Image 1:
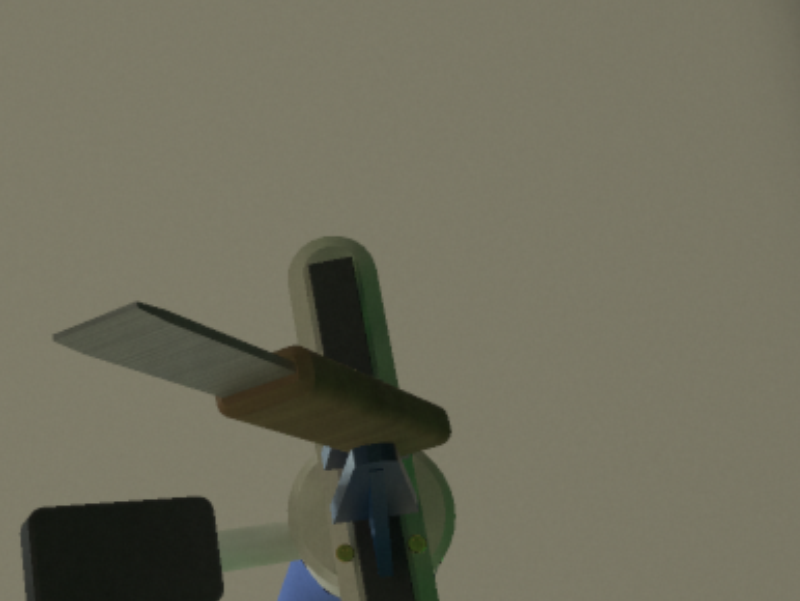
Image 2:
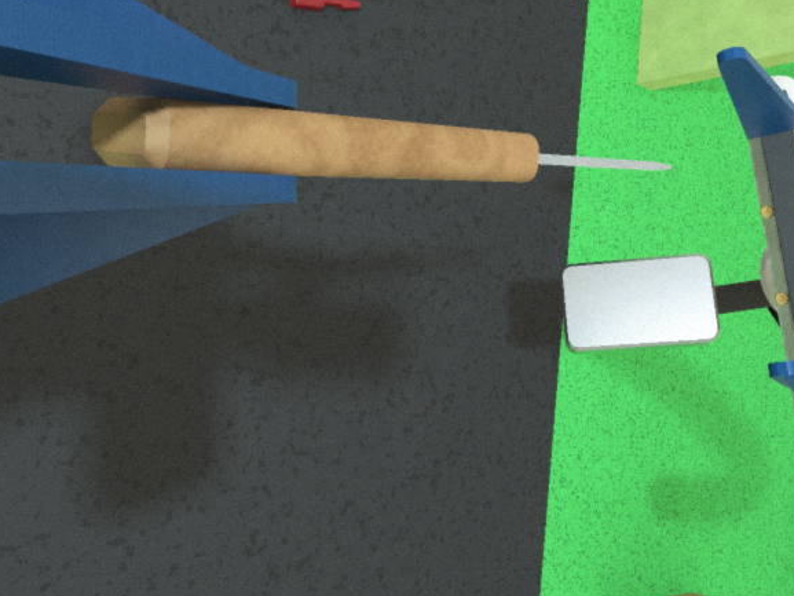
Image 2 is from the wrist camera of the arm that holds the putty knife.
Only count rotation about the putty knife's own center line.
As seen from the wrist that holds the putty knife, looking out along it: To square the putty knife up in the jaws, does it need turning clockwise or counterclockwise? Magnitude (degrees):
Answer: counterclockwise, 4 degrees
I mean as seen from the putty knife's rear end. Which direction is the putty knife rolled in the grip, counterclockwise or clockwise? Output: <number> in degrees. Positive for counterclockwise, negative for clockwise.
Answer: -4
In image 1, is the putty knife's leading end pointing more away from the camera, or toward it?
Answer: toward
